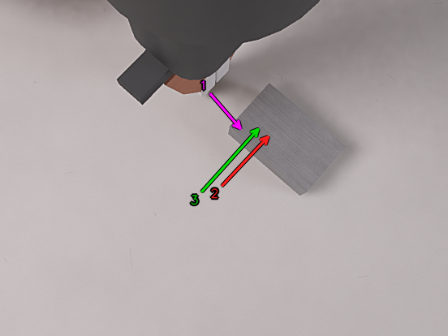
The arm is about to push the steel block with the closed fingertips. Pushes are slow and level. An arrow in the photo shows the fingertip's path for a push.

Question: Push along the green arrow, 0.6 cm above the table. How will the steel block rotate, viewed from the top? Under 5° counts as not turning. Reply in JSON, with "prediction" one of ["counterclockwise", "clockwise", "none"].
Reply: {"prediction": "clockwise"}
